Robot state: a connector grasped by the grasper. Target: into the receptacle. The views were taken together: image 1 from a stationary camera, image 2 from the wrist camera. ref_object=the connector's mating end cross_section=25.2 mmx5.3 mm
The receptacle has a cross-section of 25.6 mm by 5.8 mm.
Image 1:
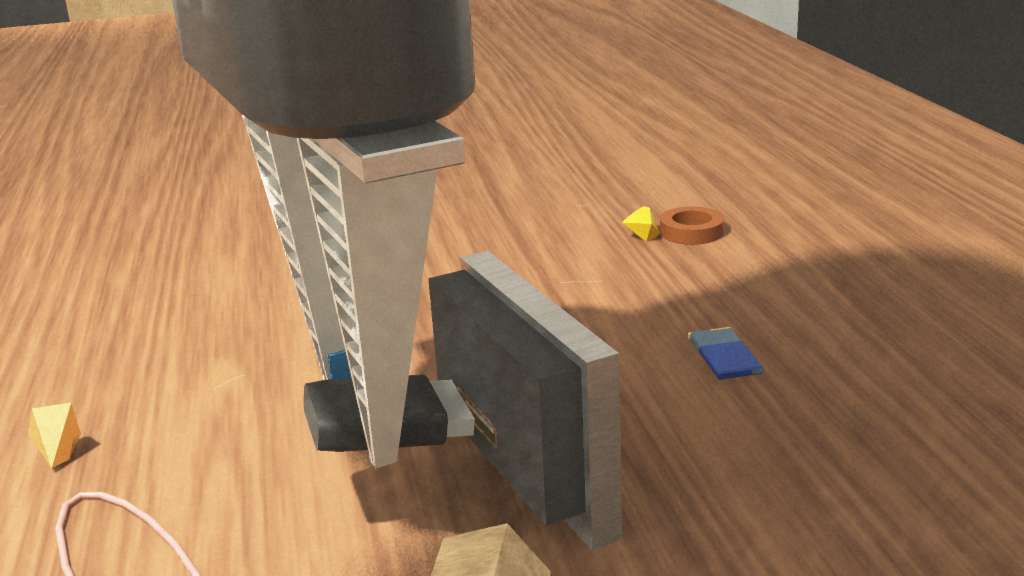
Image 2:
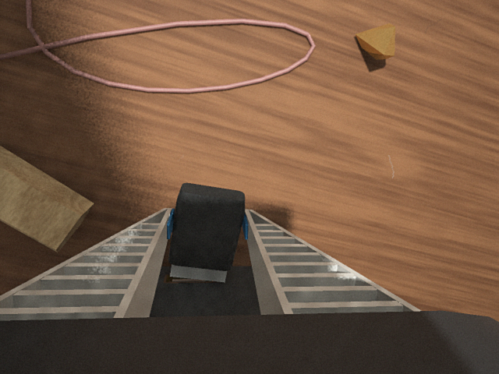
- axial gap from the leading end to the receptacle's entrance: 3.3 mm

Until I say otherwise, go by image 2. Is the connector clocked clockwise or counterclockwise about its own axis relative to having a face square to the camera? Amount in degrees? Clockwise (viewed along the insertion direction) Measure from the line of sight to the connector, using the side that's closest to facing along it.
counterclockwise, 4°

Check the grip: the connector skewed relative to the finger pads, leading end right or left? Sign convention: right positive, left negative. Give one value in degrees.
-8
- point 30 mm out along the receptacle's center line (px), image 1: (381, 445)
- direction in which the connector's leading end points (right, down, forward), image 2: [-0.21, 0.89, 0.40]
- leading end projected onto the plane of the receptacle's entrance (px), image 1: (473, 403)
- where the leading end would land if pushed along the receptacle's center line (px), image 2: (197, 282)
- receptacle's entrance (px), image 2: (193, 278)
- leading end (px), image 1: (462, 406)

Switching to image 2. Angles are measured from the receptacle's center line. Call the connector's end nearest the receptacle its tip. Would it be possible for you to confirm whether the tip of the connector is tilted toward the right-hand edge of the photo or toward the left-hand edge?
It is tilted toward the left-hand edge.

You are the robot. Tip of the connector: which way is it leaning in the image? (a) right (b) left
b
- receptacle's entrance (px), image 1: (476, 416)
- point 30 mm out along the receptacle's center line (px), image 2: (194, 219)
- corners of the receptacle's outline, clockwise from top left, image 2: (167, 275), (220, 275), (220, 281), (165, 281)
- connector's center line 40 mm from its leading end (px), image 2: (211, 201)

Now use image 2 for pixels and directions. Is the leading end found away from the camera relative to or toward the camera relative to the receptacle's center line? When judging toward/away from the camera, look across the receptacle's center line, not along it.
toward

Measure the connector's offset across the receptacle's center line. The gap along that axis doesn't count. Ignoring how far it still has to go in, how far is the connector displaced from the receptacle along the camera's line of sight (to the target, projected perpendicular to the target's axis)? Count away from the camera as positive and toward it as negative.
-3.6 mm

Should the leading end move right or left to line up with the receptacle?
left
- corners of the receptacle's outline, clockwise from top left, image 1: (458, 389), (494, 428), (495, 445), (460, 406)

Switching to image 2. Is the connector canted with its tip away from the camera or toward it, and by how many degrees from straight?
Tip away from the camera, 10°

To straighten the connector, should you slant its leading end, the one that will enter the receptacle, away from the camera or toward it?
toward
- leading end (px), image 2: (197, 276)
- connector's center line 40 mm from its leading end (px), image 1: (326, 415)
